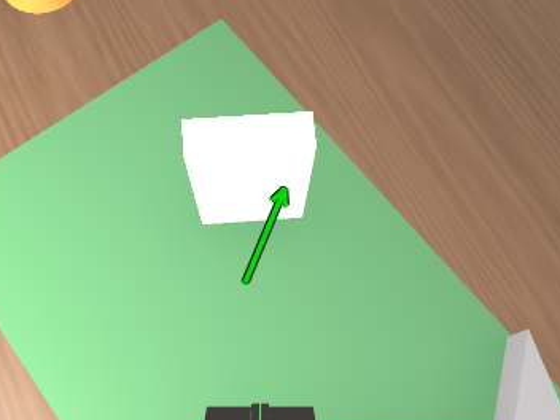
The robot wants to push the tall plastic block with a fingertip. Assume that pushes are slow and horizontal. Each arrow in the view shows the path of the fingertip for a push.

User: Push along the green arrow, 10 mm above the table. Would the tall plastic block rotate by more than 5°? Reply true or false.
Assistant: true
